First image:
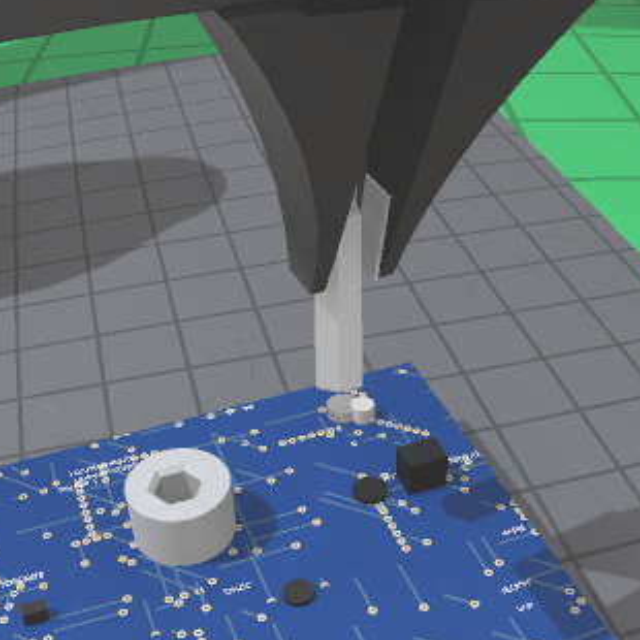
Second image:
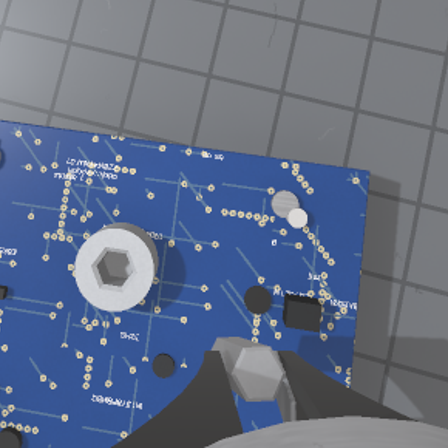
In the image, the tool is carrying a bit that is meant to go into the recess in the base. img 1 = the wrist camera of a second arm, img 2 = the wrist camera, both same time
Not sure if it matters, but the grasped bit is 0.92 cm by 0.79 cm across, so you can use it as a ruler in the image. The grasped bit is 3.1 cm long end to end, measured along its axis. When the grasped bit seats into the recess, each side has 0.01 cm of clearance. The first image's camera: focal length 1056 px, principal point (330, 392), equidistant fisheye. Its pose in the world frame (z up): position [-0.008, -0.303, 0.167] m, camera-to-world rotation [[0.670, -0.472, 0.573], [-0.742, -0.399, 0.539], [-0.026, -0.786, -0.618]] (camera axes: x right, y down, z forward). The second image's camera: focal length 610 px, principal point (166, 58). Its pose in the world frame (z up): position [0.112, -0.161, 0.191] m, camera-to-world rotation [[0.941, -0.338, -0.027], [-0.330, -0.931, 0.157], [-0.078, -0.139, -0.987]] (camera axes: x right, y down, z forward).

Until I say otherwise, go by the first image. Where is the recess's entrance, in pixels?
(177, 483)
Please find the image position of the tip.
(339, 384)
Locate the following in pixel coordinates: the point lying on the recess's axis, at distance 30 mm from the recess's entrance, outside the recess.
(156, 354)
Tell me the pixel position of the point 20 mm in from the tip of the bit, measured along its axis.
(337, 274)
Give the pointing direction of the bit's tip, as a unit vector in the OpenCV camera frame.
[0.01, 0.93, 0.38]
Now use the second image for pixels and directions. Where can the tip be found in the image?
(228, 357)
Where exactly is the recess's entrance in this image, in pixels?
(114, 269)
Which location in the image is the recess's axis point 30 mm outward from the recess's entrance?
(89, 299)
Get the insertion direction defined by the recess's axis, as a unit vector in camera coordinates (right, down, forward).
[0.08, 0.14, 0.99]
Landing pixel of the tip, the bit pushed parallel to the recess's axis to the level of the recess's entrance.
(226, 327)
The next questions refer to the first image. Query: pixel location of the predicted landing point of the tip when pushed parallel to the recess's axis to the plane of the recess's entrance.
(341, 474)
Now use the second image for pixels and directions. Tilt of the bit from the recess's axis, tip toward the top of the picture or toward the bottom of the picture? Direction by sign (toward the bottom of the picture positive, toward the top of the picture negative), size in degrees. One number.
+14
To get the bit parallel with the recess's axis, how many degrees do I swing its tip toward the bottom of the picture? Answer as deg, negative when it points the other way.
-14
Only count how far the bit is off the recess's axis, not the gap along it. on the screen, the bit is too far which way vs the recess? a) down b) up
a
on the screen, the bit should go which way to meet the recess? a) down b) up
b
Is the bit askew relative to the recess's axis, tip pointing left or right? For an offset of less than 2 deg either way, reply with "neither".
left
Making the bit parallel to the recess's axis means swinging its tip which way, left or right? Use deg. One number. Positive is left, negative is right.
-8
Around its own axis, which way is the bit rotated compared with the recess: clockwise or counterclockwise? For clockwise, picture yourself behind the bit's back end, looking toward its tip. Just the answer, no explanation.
counterclockwise
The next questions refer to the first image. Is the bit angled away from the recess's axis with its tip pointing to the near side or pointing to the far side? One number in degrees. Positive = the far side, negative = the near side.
-16
